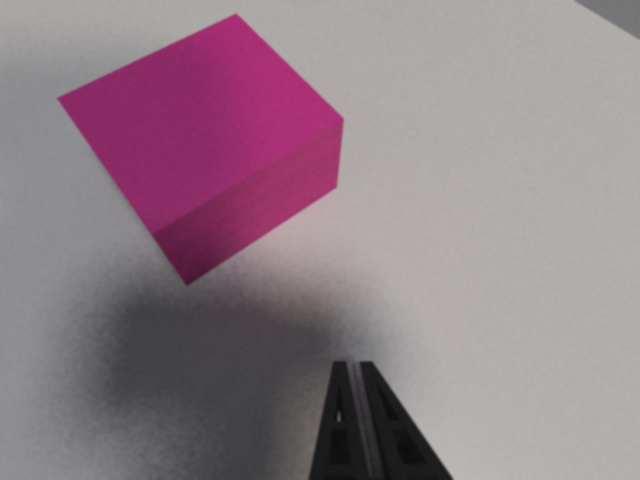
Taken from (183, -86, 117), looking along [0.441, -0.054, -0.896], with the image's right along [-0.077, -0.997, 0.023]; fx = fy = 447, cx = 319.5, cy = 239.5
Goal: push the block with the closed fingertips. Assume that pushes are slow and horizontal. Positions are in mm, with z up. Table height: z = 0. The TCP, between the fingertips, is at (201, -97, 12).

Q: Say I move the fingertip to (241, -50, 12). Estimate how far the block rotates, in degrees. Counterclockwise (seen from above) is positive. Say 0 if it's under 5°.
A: -22

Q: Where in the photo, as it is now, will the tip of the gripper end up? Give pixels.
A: (157, 227)
